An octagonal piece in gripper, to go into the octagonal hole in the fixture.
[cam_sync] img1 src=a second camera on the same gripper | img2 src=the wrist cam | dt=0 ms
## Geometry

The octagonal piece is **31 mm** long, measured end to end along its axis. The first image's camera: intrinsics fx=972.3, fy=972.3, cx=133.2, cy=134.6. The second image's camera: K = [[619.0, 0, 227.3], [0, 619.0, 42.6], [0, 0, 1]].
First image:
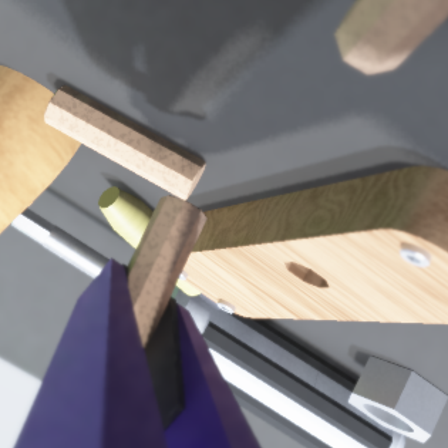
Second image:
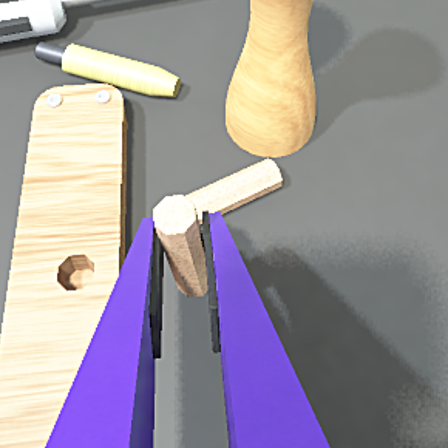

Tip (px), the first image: (184, 206)
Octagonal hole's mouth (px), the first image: (306, 275)
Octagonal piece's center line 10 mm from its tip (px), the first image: (157, 262)
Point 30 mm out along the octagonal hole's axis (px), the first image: (223, 432)
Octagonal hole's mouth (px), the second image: (75, 272)
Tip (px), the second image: (194, 279)
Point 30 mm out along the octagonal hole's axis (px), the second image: (48, 208)
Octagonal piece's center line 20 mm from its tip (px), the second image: (182, 239)
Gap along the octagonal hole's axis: 4.6 mm
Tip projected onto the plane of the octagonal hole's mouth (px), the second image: (195, 287)
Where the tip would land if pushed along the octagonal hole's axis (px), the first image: (198, 183)
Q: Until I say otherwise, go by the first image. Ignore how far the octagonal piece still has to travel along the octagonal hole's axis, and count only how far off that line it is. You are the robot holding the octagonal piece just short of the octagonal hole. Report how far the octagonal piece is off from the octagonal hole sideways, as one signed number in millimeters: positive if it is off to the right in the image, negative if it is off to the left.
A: -22.9 mm
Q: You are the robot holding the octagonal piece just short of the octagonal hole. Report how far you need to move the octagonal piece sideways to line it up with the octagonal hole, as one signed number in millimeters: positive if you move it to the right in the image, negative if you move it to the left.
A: +22.9 mm
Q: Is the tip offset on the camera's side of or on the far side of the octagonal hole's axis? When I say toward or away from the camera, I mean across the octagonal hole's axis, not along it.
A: Camera's side
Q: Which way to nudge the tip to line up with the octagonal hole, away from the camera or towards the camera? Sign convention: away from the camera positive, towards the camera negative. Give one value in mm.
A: +15.1
